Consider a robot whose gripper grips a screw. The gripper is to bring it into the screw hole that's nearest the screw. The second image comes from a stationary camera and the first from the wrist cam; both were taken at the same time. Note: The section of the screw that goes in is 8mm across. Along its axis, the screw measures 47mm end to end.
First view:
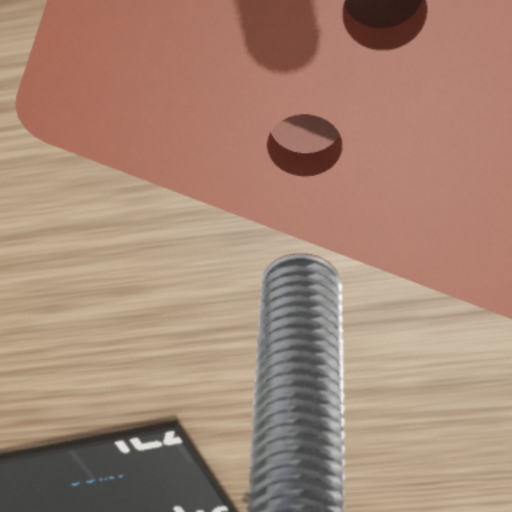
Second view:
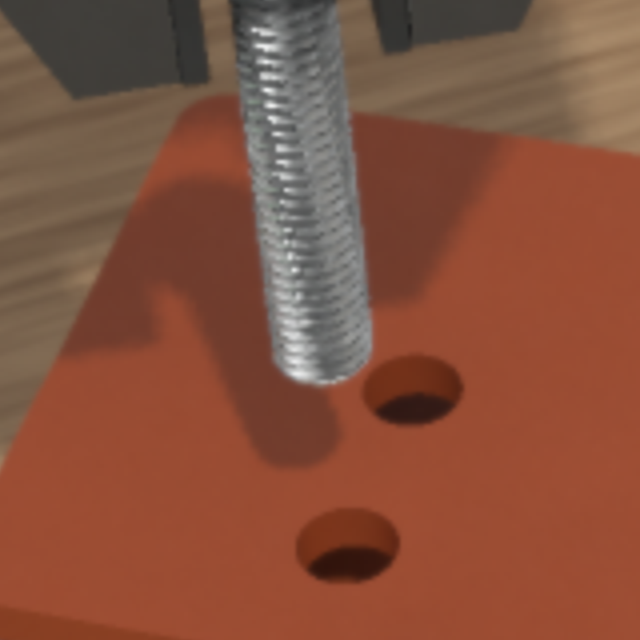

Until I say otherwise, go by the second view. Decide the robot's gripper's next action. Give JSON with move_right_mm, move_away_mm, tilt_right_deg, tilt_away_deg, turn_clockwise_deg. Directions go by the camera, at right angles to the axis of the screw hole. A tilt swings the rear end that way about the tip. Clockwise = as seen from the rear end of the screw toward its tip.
{"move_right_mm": 0.0, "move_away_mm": 0.0, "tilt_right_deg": 0, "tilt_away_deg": 0, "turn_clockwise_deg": 0}

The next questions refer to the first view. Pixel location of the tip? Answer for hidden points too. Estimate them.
(301, 280)

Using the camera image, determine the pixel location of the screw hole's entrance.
(304, 146)

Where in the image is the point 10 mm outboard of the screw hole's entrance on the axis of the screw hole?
(303, 201)

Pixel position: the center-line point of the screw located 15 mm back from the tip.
(298, 399)

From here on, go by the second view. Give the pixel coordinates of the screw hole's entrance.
(347, 545)

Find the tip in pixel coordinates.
(323, 352)

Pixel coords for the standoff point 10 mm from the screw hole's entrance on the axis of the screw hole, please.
(337, 461)

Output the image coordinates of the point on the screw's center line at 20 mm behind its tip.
(301, 159)

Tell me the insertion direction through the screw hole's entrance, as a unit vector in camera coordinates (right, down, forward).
[0.06, 0.62, 0.78]

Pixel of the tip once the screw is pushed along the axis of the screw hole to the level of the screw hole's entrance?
(347, 545)

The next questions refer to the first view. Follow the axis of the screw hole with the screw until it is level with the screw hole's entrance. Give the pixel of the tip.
(304, 146)
